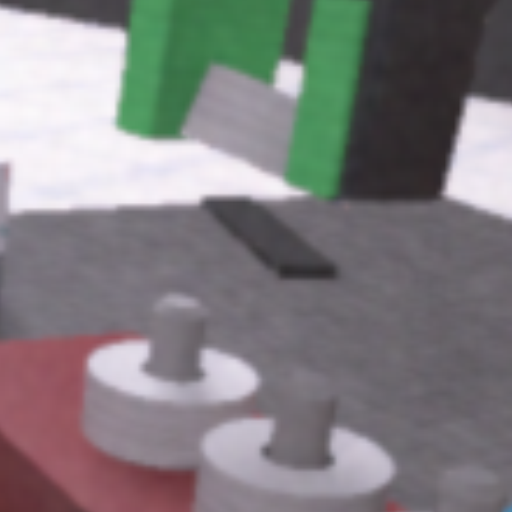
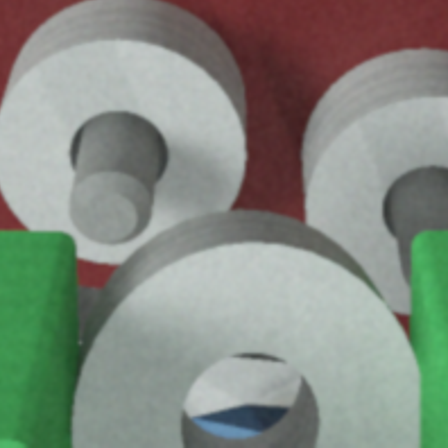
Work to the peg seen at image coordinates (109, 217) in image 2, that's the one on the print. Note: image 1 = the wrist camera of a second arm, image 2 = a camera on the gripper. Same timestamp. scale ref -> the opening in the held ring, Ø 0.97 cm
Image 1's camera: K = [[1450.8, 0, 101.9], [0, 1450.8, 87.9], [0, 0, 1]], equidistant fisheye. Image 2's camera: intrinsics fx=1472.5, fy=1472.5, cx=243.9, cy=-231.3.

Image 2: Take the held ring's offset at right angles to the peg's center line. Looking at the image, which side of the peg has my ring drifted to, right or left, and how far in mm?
Right, 12 mm

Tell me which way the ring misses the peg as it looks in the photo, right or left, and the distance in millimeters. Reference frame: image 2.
Right, 12 millimeters

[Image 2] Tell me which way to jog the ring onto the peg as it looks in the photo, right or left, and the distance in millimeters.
Left, 12 millimeters

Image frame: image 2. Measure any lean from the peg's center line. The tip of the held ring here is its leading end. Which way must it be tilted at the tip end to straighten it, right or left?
right

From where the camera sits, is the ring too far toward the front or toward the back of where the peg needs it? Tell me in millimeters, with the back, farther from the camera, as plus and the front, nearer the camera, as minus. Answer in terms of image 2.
-2 mm

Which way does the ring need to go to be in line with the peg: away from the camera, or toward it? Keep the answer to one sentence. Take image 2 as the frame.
It needs to go away from the camera.

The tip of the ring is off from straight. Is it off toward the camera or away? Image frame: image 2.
away

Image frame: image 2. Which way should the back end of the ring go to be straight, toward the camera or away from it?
Away from the camera, by 20°.

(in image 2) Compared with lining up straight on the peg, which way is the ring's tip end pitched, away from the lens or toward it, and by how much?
Away from the lens, 20°
